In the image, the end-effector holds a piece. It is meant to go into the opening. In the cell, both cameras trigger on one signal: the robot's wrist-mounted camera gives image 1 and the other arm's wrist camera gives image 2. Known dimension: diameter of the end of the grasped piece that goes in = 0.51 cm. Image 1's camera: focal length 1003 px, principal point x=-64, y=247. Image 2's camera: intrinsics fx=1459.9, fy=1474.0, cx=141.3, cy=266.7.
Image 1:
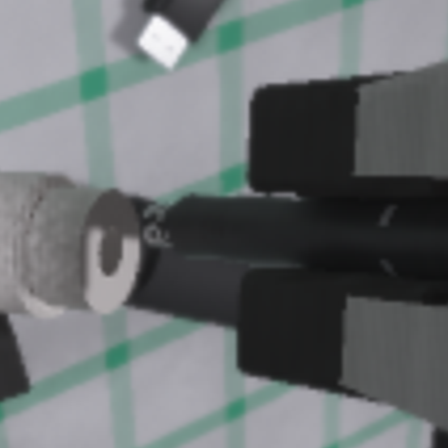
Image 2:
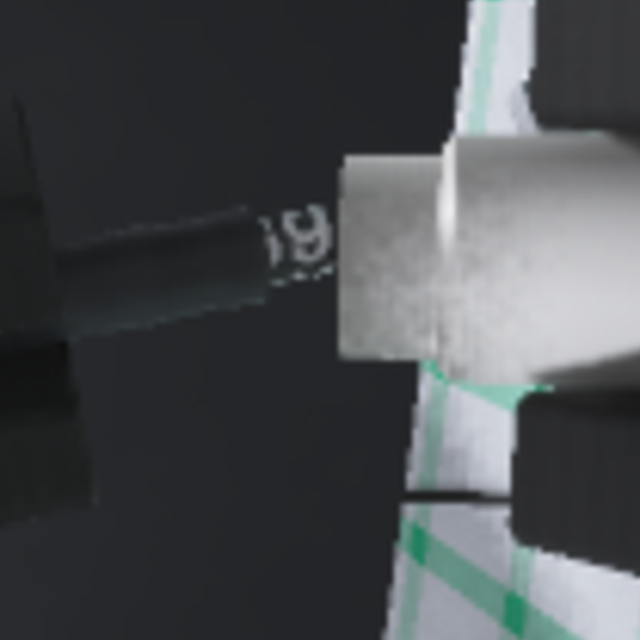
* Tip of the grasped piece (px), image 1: x=156, y=224
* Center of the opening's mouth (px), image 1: x=110, y=251
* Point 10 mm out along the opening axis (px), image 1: x=193, y=259
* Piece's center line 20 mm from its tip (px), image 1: x=297, y=232
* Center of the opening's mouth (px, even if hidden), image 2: x=345, y=256
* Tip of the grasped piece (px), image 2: x=326, y=239
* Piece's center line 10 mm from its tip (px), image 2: x=200, y=265
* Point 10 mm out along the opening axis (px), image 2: x=207, y=252
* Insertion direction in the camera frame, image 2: [0.98, 0.02, -0.21]
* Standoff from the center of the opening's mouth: 2 mm
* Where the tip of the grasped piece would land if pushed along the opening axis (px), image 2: x=352, y=240
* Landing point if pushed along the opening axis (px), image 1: x=141, y=223
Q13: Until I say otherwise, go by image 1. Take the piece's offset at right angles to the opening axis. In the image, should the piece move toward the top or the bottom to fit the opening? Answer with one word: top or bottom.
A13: bottom
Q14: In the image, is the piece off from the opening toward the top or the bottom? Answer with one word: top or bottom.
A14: top
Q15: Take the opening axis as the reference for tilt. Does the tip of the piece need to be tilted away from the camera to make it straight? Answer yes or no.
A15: no
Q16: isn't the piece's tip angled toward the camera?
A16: no
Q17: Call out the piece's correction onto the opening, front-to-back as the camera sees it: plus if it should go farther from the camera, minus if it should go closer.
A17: -7 mm
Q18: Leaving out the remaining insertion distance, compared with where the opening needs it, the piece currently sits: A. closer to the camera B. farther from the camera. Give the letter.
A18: B
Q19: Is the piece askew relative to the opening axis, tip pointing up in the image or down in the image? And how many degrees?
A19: 0.5° down
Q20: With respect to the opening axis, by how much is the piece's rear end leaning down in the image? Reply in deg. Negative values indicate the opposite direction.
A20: -0.5
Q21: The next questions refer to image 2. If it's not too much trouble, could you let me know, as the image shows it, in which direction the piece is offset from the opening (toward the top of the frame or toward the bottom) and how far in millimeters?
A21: Toward the top of the frame, 1 mm
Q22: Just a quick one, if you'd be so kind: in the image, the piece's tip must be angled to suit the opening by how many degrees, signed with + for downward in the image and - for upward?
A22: +12.3°
